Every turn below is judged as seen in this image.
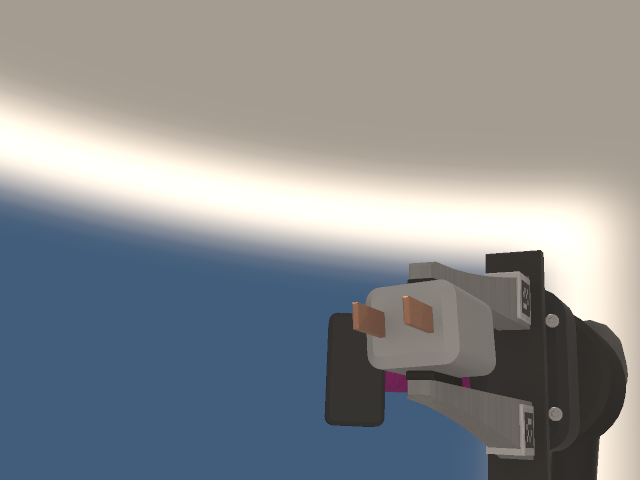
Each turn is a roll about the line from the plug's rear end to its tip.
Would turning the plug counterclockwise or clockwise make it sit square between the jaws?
clockwise
